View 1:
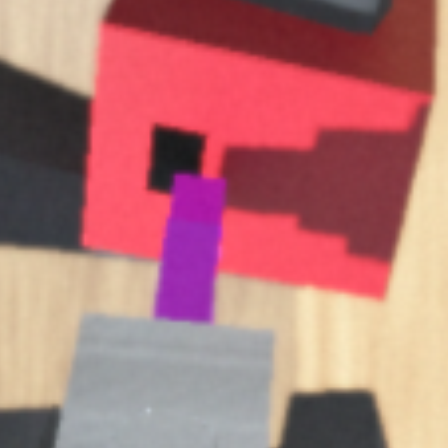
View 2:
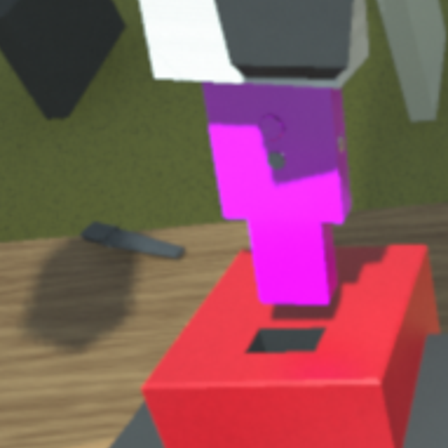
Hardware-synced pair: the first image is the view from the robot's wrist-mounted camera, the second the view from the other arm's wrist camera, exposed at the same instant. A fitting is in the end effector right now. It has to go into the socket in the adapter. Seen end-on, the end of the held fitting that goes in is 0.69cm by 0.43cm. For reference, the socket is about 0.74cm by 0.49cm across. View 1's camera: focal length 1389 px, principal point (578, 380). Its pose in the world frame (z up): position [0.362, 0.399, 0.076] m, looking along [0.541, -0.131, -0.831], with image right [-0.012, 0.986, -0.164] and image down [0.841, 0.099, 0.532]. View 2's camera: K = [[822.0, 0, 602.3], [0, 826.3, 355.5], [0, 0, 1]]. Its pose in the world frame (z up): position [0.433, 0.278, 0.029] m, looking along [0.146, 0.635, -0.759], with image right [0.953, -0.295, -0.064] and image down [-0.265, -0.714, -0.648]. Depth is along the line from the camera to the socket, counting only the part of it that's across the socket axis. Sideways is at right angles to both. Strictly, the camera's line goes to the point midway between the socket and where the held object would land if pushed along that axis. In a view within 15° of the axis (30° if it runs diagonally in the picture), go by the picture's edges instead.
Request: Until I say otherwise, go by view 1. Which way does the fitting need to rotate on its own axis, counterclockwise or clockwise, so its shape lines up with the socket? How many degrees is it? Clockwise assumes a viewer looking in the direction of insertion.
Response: 3° clockwise
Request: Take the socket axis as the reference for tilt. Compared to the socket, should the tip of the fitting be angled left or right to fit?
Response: Right.
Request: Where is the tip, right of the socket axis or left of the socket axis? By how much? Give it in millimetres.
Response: 2.9 mm right
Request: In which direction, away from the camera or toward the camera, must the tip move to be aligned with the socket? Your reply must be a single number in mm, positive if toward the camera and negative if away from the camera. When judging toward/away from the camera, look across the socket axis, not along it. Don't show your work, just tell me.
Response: +1.1
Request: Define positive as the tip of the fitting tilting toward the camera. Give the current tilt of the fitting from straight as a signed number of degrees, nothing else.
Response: 4
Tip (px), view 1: (199, 205)
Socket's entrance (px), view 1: (176, 162)
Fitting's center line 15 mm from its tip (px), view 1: (185, 318)
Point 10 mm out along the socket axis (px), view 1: (157, 223)
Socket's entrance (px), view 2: (286, 340)
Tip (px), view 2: (300, 294)
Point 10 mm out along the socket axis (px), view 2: (262, 255)
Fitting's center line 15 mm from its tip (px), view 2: (282, 154)
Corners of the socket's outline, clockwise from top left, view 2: (258, 328), (327, 326), (315, 352), (243, 353)
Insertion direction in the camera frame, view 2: [0.01, 0.82, 0.57]
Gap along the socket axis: 3.9 mm
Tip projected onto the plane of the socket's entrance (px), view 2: (307, 325)
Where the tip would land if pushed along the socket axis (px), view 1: (205, 182)
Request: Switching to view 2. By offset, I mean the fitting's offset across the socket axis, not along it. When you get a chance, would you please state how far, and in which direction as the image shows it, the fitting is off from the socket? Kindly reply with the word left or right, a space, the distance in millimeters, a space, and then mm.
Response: right 2.5 mm
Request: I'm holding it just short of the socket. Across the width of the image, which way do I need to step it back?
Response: To the left.
